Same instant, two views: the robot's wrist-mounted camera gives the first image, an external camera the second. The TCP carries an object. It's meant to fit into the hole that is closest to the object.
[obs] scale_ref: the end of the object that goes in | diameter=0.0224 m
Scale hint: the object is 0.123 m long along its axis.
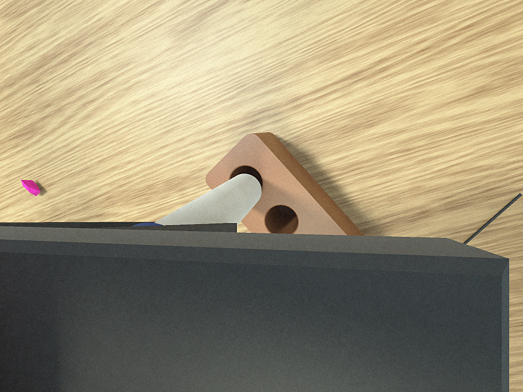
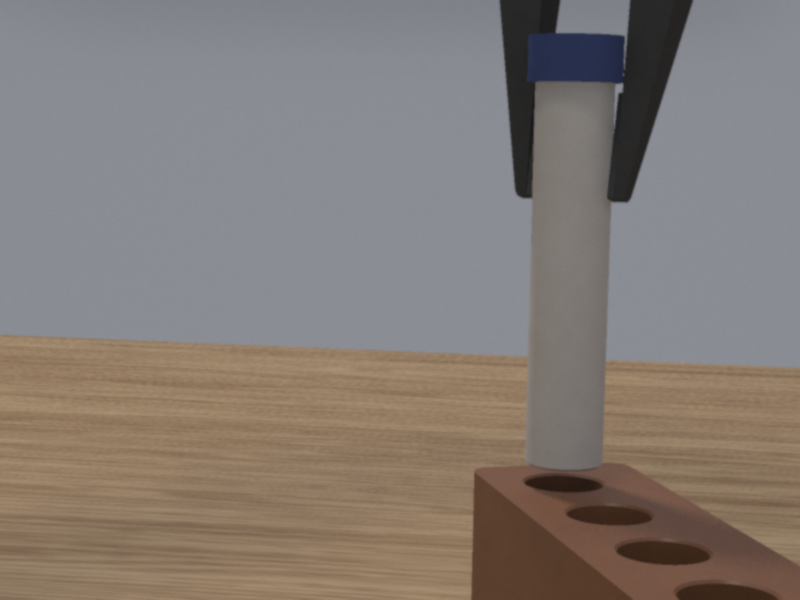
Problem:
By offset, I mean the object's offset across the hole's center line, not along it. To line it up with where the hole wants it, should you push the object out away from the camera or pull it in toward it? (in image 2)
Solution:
Push out
